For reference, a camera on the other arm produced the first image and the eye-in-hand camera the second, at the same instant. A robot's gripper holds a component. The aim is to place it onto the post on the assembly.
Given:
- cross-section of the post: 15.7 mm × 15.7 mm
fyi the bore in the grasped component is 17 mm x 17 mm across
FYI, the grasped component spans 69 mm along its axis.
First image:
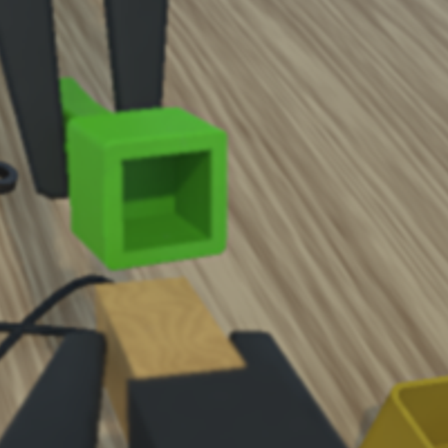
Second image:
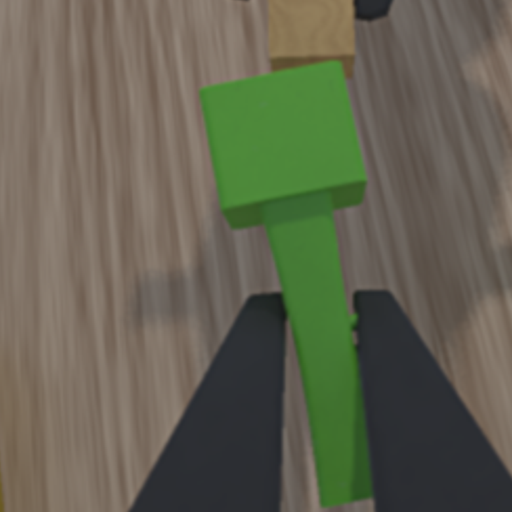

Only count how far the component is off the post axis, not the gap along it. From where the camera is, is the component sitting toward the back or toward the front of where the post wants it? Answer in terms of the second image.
front
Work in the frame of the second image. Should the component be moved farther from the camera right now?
Yes
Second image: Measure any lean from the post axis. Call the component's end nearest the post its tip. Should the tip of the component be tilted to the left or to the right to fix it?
The tip should be tilted to the right.
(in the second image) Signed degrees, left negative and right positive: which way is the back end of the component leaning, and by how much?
+10°
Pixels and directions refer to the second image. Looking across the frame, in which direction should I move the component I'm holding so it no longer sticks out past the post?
To the right.
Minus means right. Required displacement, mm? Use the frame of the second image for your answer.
-7.3 mm
